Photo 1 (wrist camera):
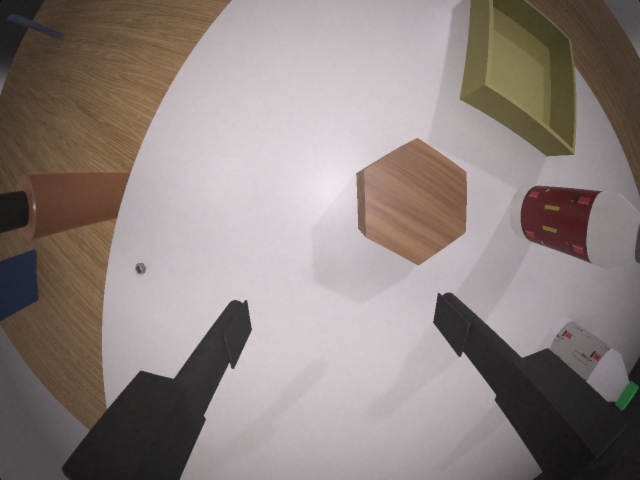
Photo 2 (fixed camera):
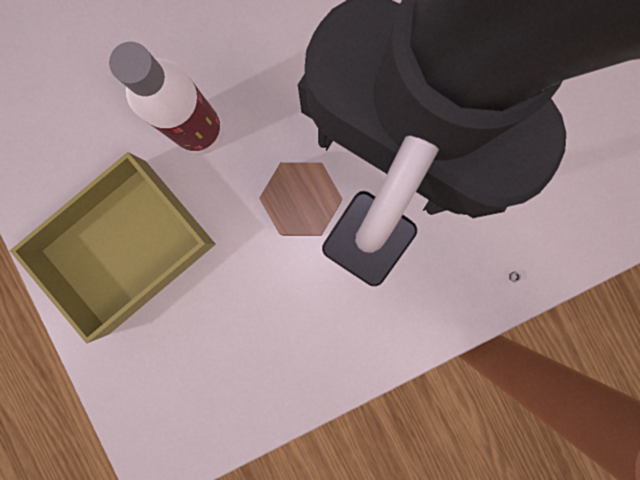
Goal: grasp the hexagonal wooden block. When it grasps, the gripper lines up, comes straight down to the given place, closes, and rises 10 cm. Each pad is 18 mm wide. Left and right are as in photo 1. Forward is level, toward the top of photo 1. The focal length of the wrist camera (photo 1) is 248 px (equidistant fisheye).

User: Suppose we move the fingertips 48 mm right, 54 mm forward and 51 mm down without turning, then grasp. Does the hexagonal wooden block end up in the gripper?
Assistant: Yes

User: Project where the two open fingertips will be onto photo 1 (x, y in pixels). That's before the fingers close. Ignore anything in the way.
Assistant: (340, 200) and (470, 202)

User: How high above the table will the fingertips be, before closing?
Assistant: 17 mm

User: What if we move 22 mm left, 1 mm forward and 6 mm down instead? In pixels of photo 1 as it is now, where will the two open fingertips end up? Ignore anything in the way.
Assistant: (214, 305) and (393, 303)

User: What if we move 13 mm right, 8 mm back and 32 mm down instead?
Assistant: (284, 302) and (431, 295)

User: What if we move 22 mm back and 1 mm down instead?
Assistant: (255, 349) and (427, 341)

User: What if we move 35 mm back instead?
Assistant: (257, 367) and (423, 360)

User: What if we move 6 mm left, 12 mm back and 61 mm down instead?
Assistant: (265, 289) and (393, 286)

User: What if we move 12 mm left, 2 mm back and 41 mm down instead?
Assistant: (249, 287) and (393, 284)

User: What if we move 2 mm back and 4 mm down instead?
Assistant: (252, 314) and (431, 307)
